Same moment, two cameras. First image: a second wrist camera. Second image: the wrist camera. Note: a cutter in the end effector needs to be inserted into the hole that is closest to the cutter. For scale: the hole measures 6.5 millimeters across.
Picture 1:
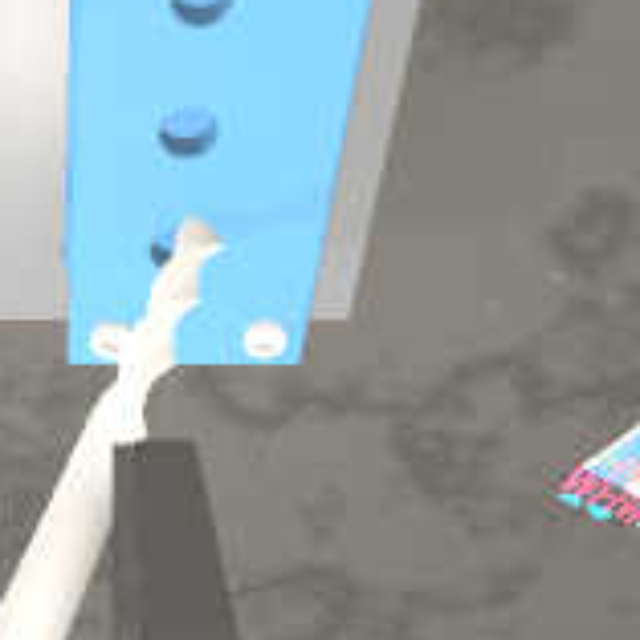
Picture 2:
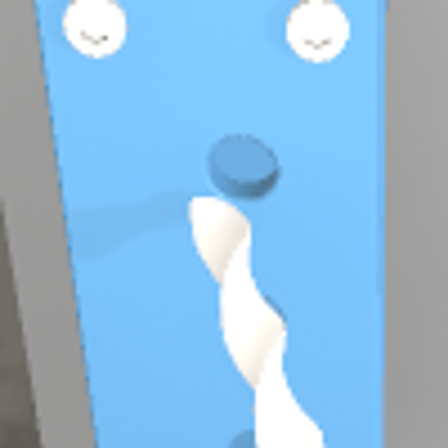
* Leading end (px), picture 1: [203, 233]
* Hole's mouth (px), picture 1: [178, 250]
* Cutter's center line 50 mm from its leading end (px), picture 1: [100, 467]
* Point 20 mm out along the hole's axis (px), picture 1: [194, 363]
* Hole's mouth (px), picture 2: [241, 170]
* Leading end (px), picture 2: [216, 210]
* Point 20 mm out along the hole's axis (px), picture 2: [218, 278]
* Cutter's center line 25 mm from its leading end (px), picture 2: [274, 393]
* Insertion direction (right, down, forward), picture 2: [0.02, -0.64, 0.77]
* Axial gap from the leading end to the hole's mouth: 1.1 mm
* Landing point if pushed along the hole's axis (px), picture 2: [217, 204]
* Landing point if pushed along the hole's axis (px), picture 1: [202, 227]

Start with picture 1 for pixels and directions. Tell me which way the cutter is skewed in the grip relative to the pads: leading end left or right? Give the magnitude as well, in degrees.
Right, 16°

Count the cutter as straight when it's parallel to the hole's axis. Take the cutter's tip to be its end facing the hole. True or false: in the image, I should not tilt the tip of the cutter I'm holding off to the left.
False

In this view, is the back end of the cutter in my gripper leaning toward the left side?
Yes

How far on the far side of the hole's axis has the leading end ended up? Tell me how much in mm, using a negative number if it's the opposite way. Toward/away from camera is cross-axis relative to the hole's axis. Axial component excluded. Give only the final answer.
-3.0

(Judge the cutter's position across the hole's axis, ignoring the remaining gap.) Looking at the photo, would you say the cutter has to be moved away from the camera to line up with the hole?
Yes

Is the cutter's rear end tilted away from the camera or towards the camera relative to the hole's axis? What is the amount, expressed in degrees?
Towards, 15°

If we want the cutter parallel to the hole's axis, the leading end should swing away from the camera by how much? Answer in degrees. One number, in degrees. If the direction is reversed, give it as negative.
-15
